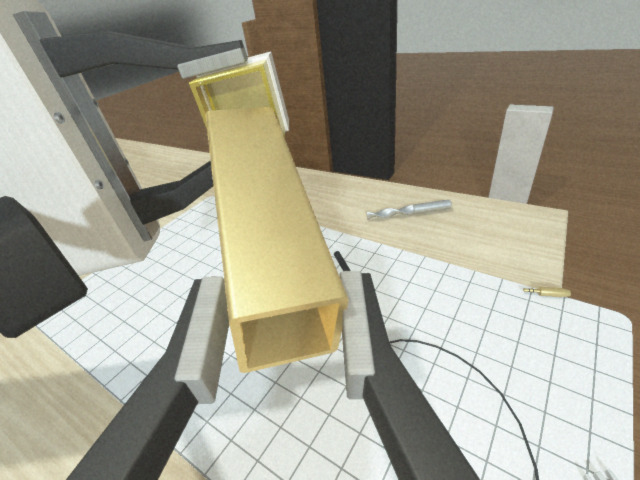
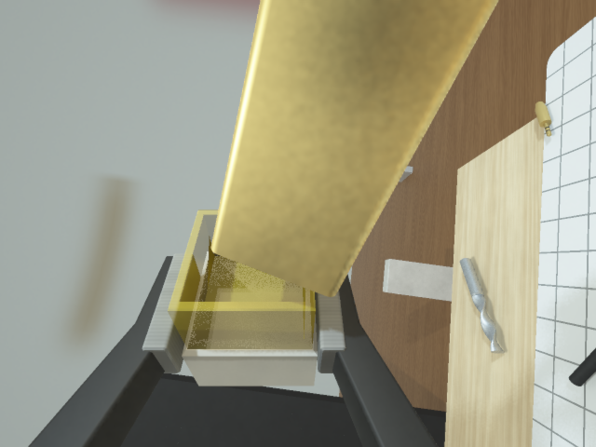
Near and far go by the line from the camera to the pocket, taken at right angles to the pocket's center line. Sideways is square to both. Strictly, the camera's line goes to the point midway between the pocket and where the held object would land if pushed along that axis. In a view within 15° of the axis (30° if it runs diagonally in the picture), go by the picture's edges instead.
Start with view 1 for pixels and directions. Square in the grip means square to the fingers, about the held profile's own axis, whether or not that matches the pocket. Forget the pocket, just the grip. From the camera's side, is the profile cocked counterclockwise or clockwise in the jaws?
clockwise

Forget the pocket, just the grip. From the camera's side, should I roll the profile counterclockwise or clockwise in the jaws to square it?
counterclockwise

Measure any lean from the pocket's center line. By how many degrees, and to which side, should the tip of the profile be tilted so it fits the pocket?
18.0° to the right

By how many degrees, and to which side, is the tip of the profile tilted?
18.0° to the left

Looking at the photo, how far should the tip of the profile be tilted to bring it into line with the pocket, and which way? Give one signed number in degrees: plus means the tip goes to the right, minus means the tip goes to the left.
18.0°

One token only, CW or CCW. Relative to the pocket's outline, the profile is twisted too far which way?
CW

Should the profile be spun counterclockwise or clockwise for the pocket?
Counterclockwise

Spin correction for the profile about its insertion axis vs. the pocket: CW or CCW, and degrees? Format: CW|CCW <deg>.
CCW 13.9

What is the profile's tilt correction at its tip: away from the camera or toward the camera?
The tip needs 6.0° away from the camera.

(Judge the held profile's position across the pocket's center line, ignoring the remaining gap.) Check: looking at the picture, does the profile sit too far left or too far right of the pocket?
Too far right

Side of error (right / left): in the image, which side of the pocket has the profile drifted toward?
Right

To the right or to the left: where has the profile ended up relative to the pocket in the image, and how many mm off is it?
To the right, 7 mm

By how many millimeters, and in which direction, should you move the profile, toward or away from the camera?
8 mm toward the camera

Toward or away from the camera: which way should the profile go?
Toward the camera

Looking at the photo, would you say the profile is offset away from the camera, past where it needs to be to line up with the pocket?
Yes
